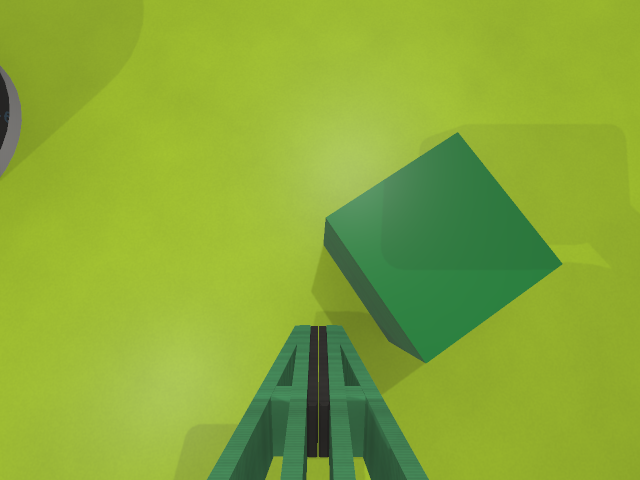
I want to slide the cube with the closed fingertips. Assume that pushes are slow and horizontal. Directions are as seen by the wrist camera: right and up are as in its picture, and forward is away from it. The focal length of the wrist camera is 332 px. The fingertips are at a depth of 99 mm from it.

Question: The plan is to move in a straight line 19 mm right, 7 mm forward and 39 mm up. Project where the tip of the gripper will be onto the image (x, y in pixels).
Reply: (377, 218)

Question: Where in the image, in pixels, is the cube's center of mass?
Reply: (418, 252)

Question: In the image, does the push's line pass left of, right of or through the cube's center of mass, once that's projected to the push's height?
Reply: Left of it

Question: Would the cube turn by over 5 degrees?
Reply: Yes.

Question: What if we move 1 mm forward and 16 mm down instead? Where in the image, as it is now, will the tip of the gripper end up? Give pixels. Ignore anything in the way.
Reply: (318, 397)

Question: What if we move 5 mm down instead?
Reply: (318, 361)
